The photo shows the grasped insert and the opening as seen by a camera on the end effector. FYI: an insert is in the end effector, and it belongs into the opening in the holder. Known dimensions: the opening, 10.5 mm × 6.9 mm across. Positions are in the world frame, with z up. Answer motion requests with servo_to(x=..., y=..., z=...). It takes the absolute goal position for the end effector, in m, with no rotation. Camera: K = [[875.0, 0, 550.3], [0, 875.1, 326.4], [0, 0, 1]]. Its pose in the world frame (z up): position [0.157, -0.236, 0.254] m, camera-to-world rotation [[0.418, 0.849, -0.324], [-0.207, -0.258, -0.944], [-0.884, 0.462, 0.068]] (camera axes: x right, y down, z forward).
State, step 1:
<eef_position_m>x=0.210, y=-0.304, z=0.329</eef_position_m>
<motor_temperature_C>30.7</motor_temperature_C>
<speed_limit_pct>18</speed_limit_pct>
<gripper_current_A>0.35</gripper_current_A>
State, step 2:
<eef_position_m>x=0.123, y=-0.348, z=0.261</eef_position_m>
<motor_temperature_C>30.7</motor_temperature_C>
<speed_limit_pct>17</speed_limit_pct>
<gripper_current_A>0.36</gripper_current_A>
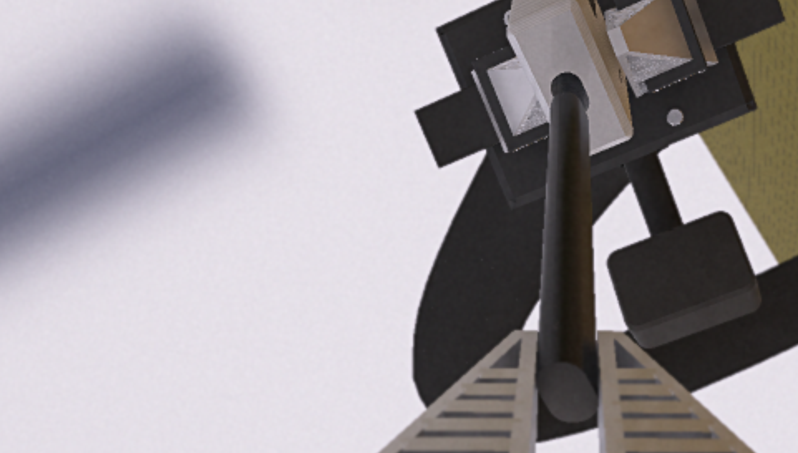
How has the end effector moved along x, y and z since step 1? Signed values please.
x=-0.087, y=-0.044, z=-0.068
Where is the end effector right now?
x=0.123, y=-0.348, z=0.261
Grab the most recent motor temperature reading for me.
30.7 C
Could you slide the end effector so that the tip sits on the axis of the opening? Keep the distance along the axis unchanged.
servo_to(x=0.123, y=-0.348, z=0.261)
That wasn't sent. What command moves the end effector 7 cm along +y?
servo_to(x=0.123, y=-0.278, z=0.261)
